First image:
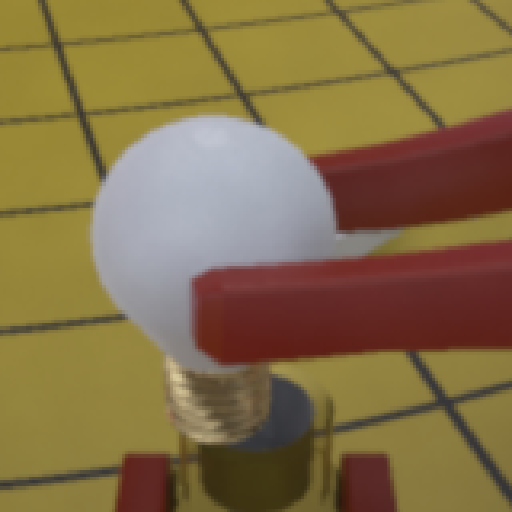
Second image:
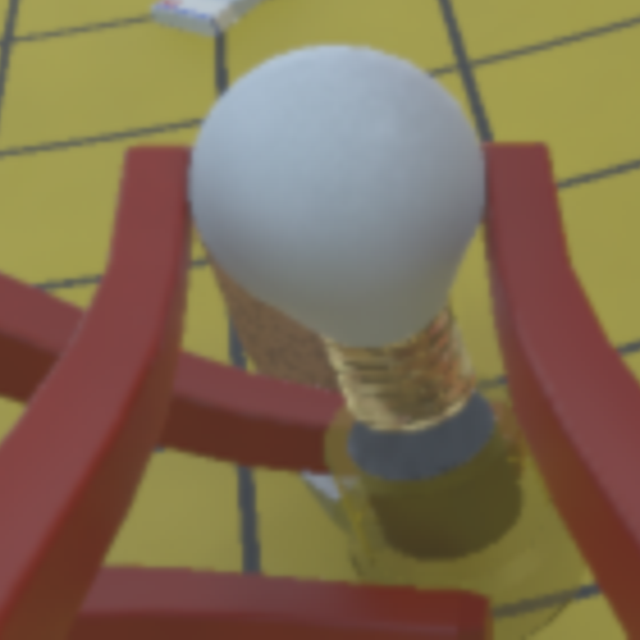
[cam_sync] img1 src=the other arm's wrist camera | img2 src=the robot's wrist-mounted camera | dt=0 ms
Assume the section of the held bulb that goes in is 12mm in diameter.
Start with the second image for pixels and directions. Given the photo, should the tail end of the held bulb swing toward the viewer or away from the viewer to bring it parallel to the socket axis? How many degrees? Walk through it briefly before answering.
If it were straight, the held bulb would be seen about 49° from end-on
It's seen about 49° from end-on
Its tail end leans 49 - 49 = 0°
Final answer: 0°

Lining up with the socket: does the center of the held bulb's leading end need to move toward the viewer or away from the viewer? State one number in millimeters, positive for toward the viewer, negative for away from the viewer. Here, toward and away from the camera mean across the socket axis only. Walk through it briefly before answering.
The second image: leading end at [413, 394], socket at [420, 430]
The first image: leading end at [218, 410], socket at [255, 410]
Let g be the gap along the axis, d the offset away from the second image's camera, and s the offset to the right in the second image
s ≈ 0.6 mm
In the second image it looks 3.7 mm out along the axis: 0.74 g + 0.67 d = 3.7
In the first image it looks -4.2 mm across the axis (right is positive): -0.93 d - 0.38 s = -4.2
Solving: g = 1.1 mm, d = 4.3 mm
Final answer: +4.3
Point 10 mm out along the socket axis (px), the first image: [255, 350]
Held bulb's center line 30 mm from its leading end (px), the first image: [213, 210]
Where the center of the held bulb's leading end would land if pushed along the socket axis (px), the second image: [416, 401]
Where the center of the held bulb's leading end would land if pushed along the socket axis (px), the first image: [218, 416]
